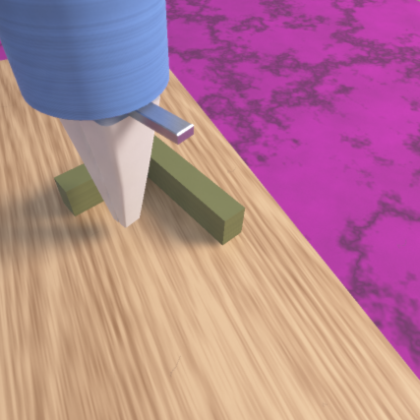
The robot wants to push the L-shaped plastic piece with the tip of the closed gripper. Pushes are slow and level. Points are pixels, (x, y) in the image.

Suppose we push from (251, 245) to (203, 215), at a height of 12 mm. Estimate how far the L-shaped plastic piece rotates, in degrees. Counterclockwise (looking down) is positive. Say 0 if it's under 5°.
0
